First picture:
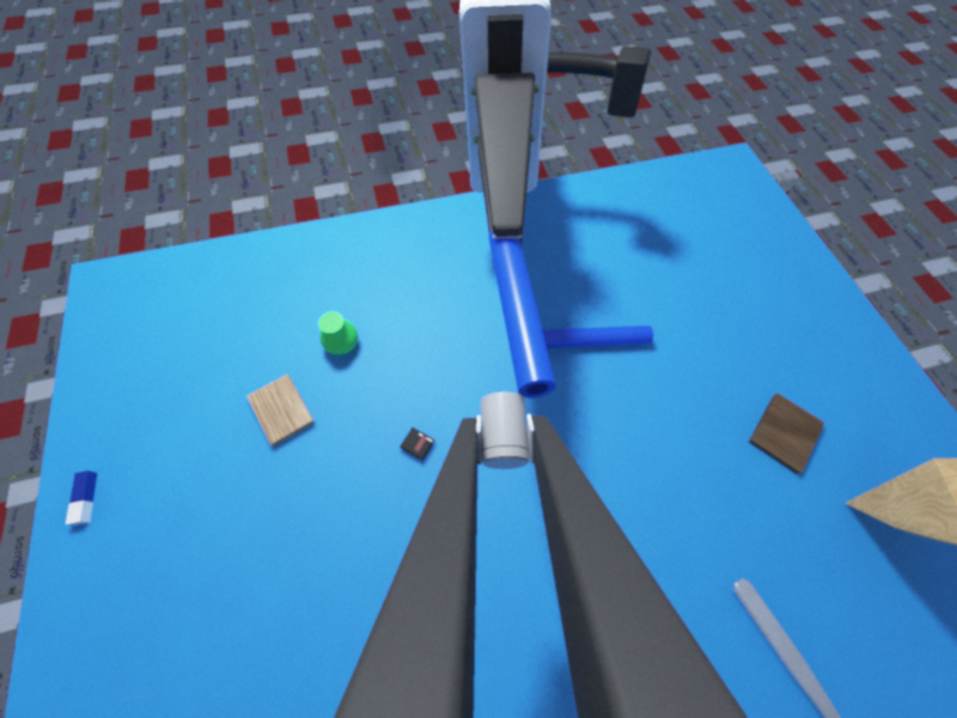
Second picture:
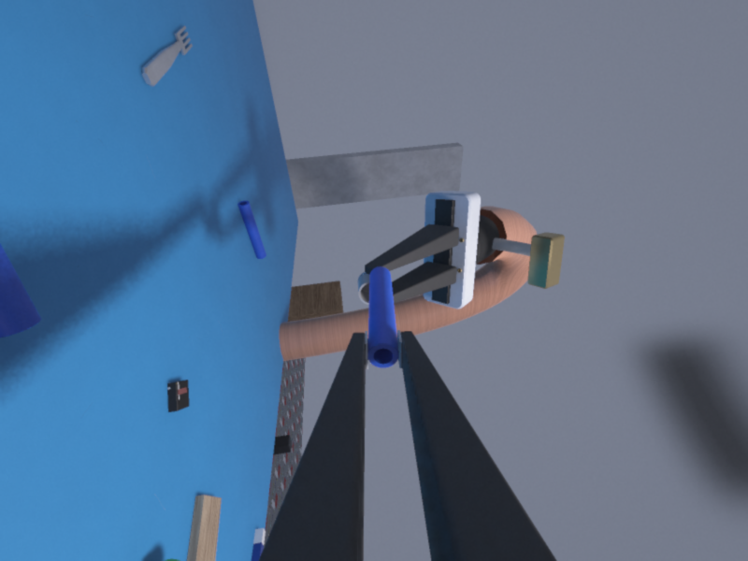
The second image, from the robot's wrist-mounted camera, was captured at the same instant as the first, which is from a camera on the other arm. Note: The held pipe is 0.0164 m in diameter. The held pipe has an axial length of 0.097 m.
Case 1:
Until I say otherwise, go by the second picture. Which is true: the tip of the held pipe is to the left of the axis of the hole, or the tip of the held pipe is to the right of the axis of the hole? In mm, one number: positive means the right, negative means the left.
10.1

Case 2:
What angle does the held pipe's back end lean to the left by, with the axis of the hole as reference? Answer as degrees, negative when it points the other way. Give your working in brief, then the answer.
Leading end at [380, 276]
50 mm back along its center line: [381, 309]
If it were straight, that would be at [387, 301]
The difference has a component of 7.2 px to the left
At about 1.56 px/mm, that's 7.2 / 1.56 = 4.6 mm
Its back end leans asin(4.6 / 50) = 5° that way, so its leading end points to the right
Final answer: 5

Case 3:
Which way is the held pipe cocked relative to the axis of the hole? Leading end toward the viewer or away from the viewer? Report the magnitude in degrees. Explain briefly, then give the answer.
If it were straight, the held pipe would be seen about 20° from end-on
It's seen about 25° from end-on
Its back end leans 25 - 20 = 5° away from the viewer, so its leading end points toward the viewer
Final answer: 5 deg toward

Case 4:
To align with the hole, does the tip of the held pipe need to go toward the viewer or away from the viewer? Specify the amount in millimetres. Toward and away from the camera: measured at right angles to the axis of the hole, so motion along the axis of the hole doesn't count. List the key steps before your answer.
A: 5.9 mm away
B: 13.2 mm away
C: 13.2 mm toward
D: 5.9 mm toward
The second picture: leading end at [380, 276], hole at [370, 293]
The first picture: leading end at [536, 389], hole at [502, 401]
Let g be the gap along the axis, d the offset away from the second picture's camera, and s the offset to the right in the second picture
s ≈ 10.1 mm
In the second picture it looks -11.9 mm out along the axis: 0.38 g + 0.92 d - 0.05 s = -11.9
In the first picture it looks 4.4 mm out along the axis: 0.92 g + 0.08 d + 0.37 s = 4.4
Solving: g = 1.9 mm, d = -13.2 mm
Final answer: B
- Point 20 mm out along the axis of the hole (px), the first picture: [500, 361]
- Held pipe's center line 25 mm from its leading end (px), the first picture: [526, 342]
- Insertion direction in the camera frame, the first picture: [0.02, 0.88, -0.47]
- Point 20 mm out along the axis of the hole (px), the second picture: [372, 303]
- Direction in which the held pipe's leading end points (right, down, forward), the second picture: [0.00, -0.44, 0.90]
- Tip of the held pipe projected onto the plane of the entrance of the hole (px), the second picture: [380, 275]
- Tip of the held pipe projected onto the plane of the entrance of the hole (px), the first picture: [537, 393]

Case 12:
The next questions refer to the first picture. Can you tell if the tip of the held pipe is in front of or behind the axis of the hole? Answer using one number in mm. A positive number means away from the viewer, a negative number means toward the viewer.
-6.5

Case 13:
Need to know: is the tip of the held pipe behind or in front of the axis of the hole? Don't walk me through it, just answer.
In front

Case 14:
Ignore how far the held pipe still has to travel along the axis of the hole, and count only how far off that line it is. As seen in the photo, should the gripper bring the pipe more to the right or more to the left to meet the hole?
It should bring it more to the left.

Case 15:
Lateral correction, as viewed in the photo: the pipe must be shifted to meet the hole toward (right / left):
Left
